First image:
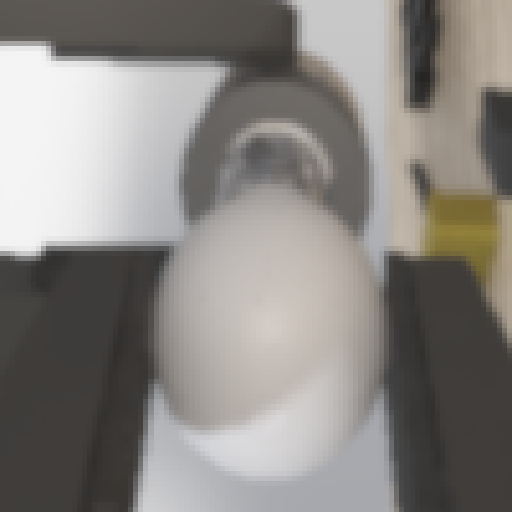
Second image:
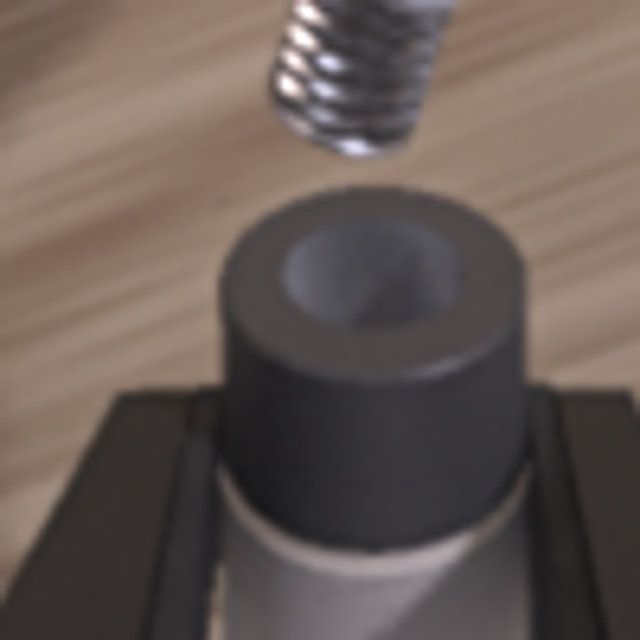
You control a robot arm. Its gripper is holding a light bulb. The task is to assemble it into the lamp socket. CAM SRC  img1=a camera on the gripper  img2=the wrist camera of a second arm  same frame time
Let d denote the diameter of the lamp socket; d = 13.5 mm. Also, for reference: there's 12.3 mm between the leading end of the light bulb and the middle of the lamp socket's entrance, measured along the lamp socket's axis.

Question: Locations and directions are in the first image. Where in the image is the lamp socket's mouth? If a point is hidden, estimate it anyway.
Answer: [275, 183]
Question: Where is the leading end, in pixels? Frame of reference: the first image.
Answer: [272, 179]
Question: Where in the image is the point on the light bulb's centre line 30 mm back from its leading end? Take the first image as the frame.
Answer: [269, 358]
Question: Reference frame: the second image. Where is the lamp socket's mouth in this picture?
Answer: [374, 270]
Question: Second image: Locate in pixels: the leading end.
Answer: [338, 115]
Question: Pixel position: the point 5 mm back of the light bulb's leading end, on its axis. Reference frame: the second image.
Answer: [358, 52]
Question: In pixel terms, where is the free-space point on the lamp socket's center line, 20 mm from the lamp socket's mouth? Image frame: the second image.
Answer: [374, 16]
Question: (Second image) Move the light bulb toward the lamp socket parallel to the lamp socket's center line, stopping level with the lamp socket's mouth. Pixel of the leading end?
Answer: [338, 271]
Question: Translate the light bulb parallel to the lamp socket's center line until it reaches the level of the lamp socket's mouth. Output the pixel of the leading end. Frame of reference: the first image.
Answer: [275, 158]
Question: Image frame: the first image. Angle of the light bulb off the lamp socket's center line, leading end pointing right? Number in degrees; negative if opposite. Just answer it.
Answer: -1
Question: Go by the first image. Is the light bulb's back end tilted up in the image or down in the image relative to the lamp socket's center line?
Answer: down
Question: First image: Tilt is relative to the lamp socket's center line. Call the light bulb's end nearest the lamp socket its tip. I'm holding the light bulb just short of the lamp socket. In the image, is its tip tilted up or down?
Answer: Up
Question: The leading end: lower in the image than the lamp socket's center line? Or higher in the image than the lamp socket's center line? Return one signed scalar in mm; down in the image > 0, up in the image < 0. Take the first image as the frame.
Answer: -2.7
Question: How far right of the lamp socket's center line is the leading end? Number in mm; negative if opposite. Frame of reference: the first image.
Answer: 0.0
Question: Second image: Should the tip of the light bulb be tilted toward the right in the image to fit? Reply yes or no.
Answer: yes
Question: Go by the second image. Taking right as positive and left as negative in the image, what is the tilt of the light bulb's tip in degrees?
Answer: -18°
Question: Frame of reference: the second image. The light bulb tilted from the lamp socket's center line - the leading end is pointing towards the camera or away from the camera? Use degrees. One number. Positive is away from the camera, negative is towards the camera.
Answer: -2
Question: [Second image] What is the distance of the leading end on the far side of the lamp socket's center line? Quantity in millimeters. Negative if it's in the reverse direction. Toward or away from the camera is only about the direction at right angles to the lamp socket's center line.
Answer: 0.0
